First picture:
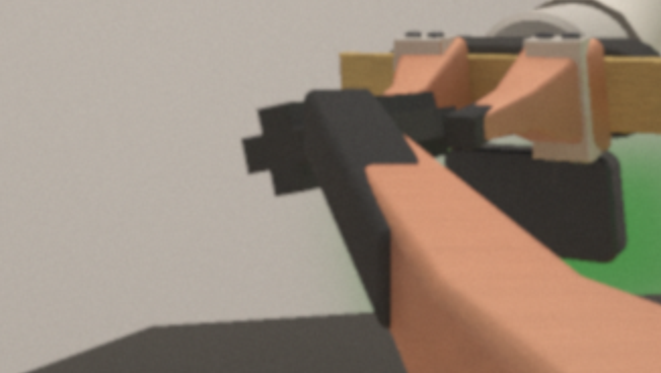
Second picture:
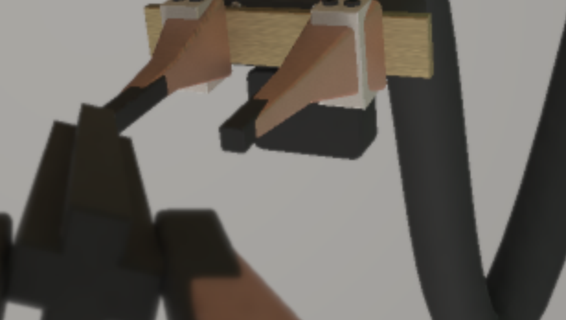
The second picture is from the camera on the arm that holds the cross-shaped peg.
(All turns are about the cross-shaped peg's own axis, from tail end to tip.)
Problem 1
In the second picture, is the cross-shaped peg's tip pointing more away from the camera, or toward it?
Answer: Away
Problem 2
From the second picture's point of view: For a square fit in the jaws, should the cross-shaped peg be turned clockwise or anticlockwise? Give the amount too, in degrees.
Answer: Anticlockwise, 14 deg
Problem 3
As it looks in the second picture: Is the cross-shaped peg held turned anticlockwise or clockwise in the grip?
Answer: Clockwise
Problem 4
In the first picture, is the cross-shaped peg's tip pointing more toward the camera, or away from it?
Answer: Toward
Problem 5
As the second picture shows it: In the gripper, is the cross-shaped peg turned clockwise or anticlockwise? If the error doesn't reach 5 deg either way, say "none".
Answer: Clockwise
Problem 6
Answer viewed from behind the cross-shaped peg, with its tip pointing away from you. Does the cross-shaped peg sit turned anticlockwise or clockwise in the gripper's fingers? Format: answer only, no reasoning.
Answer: Clockwise
